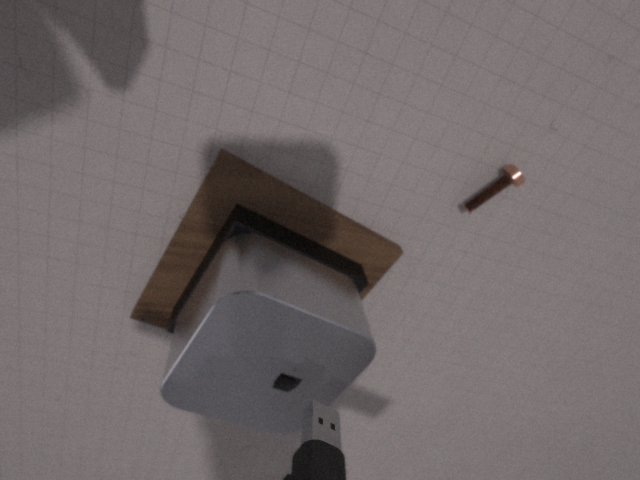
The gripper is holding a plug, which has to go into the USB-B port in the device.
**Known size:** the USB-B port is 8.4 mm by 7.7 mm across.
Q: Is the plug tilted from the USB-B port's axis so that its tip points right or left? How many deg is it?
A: 7° right
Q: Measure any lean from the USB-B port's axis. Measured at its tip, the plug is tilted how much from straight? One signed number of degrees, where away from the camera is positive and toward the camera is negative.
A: +10°
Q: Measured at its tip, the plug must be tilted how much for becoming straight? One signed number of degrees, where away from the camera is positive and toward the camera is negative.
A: -10°
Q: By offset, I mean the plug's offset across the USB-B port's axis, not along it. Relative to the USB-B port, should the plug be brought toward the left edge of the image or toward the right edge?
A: It should be brought toward the left edge.
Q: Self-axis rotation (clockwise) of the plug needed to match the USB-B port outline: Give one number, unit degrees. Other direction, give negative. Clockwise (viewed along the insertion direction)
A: 1
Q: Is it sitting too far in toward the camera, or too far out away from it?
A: Too far in toward the camera
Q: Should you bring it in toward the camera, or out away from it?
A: Out away from it
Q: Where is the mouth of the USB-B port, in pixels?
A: [286, 383]
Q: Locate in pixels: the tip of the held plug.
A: [318, 414]
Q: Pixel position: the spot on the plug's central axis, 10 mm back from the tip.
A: [318, 448]
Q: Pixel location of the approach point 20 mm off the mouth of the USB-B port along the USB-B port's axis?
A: [290, 440]
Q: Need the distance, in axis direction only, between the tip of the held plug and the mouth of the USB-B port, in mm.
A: 24.9
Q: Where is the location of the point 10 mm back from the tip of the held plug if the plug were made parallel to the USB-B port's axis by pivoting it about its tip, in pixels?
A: [324, 453]
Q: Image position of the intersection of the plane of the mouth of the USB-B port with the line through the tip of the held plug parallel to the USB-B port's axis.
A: [308, 341]
